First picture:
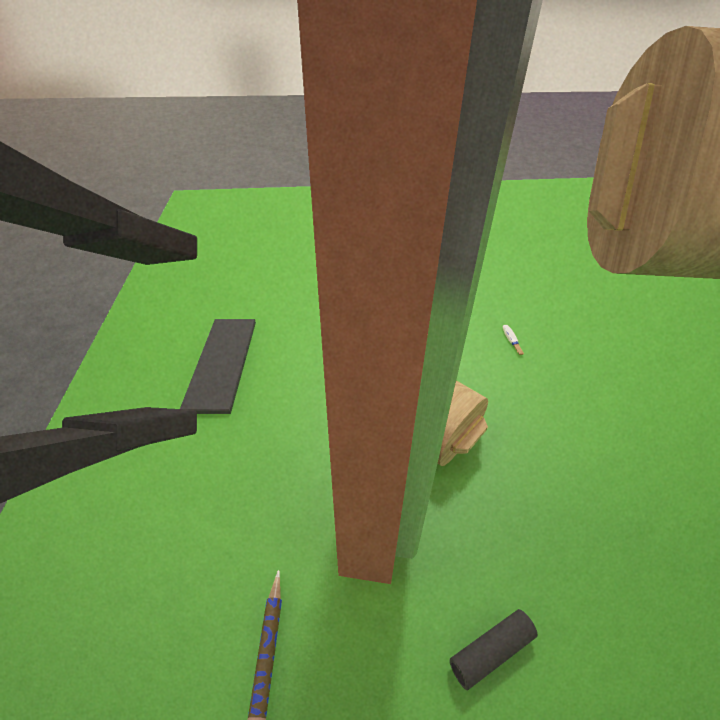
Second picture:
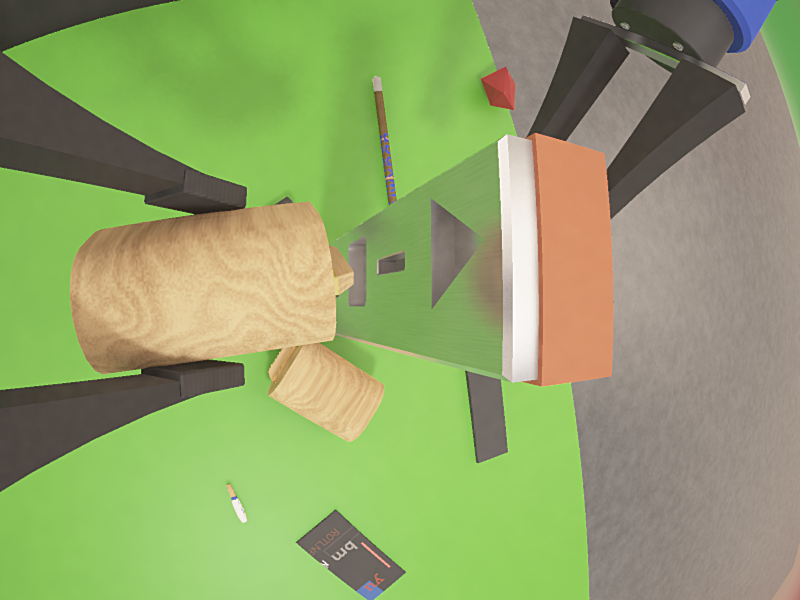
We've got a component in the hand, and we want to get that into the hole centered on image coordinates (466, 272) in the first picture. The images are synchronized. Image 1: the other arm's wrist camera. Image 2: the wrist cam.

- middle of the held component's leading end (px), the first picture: [602, 160]
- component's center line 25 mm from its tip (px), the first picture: [707, 166]
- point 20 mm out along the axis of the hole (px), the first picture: [540, 278]
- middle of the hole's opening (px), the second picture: [389, 264]
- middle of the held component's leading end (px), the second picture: [344, 264]
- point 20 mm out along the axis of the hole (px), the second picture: [339, 262]
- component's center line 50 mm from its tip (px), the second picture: [181, 286]
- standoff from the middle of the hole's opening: 25.7 mm
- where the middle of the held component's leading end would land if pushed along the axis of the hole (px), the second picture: [421, 267]
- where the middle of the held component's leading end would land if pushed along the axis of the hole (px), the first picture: [487, 153]
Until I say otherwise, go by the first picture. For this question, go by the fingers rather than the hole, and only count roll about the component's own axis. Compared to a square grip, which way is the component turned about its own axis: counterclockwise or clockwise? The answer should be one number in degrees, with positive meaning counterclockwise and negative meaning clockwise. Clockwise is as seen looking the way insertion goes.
-26
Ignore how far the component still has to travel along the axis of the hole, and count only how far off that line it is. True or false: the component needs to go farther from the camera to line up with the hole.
True
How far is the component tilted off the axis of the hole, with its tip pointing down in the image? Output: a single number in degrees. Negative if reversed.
1
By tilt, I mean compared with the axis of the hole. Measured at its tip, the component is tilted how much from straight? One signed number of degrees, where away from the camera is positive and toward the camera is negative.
-8°
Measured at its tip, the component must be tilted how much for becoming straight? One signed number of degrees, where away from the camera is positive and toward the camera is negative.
+8°
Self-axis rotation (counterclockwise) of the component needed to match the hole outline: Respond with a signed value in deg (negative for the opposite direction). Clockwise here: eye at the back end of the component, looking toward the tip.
26
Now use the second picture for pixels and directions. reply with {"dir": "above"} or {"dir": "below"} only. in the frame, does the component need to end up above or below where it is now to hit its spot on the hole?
{"dir": "above"}
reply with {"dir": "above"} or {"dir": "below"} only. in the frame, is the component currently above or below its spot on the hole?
{"dir": "below"}
